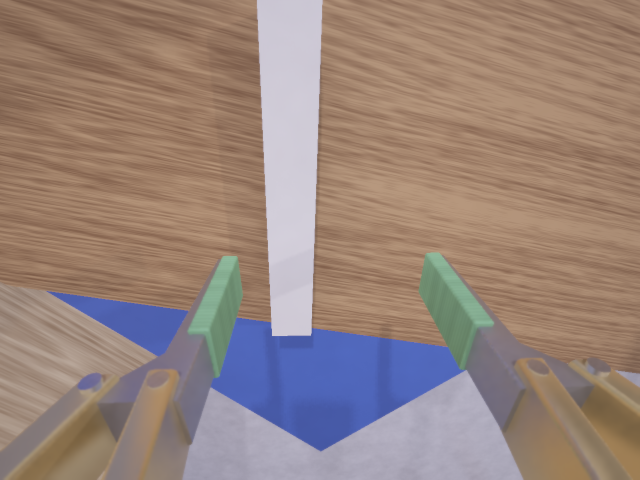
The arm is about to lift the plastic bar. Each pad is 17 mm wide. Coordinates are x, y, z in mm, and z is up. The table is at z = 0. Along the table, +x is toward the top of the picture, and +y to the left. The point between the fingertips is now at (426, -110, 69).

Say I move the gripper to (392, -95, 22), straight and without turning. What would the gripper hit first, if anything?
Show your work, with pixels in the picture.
Path of the gripper's tip: (332, 274) to (300, 278)
Height above the table: 69 mm to 22 mm
Nothing is in the way.
Answer: Nothing
